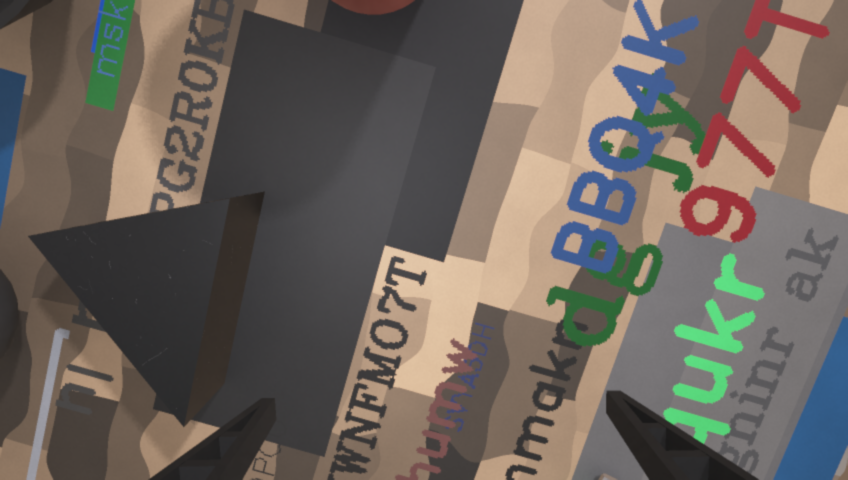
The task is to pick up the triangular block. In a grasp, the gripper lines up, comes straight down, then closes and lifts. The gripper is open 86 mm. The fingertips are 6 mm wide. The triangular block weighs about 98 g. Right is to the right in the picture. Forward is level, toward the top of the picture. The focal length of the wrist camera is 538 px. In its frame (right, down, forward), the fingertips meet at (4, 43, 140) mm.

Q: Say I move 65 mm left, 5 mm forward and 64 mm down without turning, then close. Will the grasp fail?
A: Yes

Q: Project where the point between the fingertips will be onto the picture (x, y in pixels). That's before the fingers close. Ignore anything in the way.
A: (265, 314)

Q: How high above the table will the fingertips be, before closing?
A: 25 mm

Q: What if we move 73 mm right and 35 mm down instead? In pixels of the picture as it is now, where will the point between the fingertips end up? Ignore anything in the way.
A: (665, 357)
